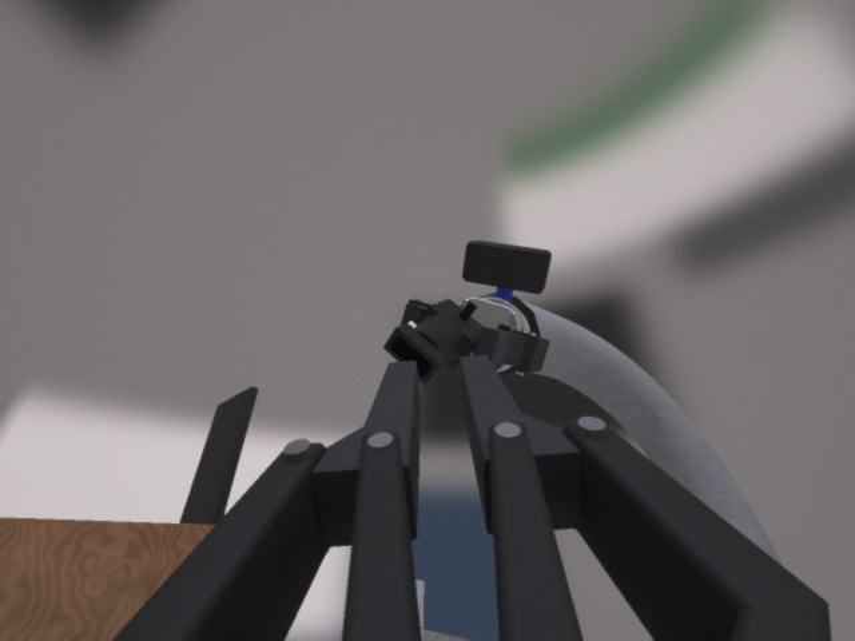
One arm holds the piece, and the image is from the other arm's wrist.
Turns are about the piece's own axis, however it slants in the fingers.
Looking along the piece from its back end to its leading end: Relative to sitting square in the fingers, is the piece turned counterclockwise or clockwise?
counterclockwise

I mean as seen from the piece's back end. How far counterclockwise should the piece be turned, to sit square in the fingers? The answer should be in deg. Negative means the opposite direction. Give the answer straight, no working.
-23
